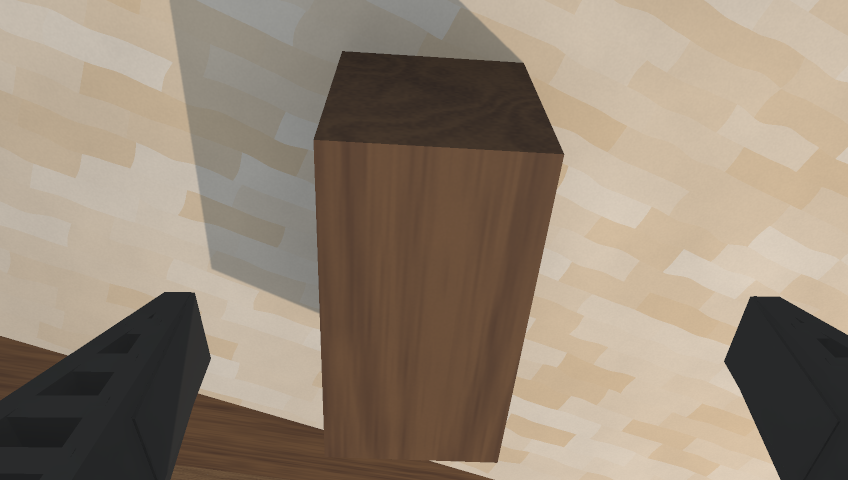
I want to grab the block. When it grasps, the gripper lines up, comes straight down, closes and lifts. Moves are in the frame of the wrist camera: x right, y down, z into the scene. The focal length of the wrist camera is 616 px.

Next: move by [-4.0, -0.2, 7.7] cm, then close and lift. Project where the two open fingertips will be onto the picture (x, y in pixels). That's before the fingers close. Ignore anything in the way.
[161, 280] and [468, 283]

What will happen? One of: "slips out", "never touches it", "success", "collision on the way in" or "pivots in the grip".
collision on the way in

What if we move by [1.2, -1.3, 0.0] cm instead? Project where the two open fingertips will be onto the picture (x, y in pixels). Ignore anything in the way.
[277, 250] and [809, 255]

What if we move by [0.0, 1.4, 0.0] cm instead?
[203, 412] and [736, 414]

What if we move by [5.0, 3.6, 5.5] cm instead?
[475, 435] and [819, 436]

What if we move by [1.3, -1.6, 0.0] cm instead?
[281, 227] and [812, 232]

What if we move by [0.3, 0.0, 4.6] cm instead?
[286, 299] and [654, 302]
